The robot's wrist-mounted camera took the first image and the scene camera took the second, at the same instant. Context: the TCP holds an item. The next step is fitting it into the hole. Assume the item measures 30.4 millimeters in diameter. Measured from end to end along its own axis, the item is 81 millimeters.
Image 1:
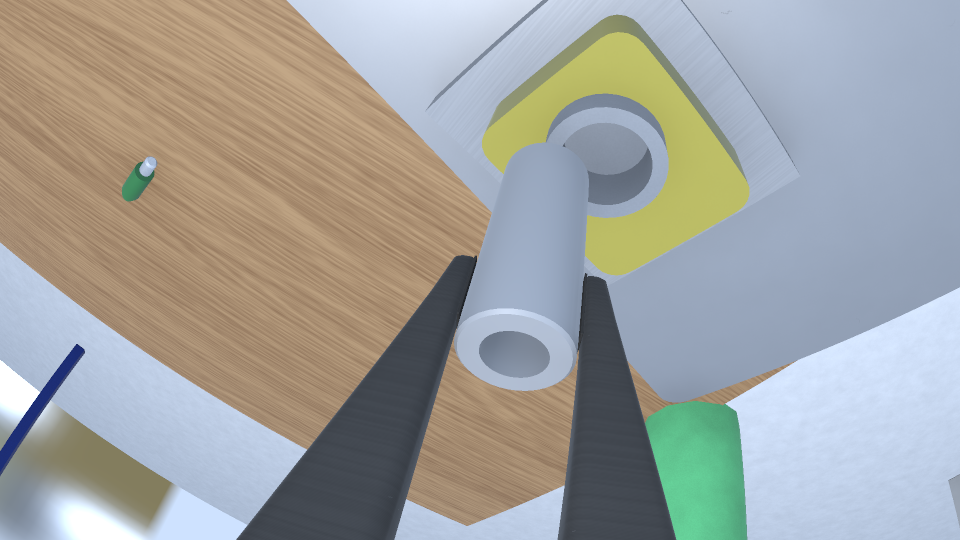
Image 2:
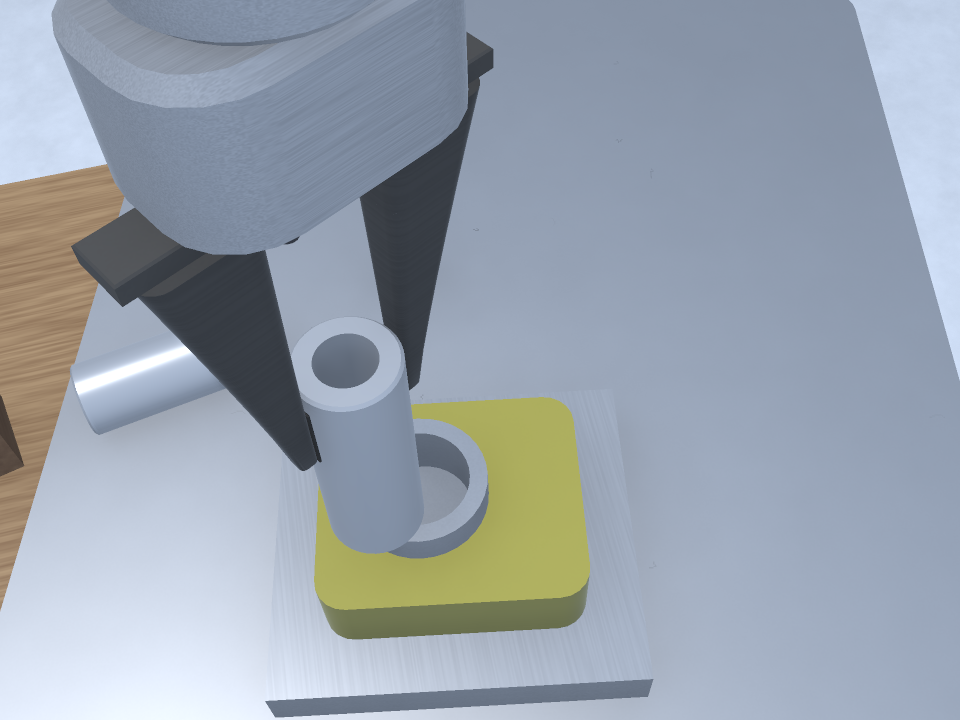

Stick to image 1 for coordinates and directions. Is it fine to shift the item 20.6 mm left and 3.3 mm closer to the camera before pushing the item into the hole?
Not yet. That move goes the wrong way. Move the item 20.6 mm right and 3.3 mm closer to the camera. Then push it straight in.
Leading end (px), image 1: (546, 180)
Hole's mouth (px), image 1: (605, 165)
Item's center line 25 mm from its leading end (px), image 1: (539, 220)
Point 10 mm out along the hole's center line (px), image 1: (605, 179)
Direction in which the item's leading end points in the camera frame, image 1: [0.19, -0.65, 0.74]
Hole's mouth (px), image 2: (418, 477)
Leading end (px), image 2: (376, 510)
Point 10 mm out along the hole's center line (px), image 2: (415, 463)
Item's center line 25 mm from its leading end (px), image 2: (368, 470)
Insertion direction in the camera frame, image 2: [0.03, 0.58, 0.82]
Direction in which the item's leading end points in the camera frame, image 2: [0.02, 0.59, 0.81]
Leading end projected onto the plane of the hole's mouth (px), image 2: (380, 524)
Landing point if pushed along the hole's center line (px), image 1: (549, 166)

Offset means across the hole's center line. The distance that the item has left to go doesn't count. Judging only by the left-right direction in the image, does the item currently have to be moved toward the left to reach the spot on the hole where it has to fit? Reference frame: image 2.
No

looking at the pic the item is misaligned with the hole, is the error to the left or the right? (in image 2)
to the left
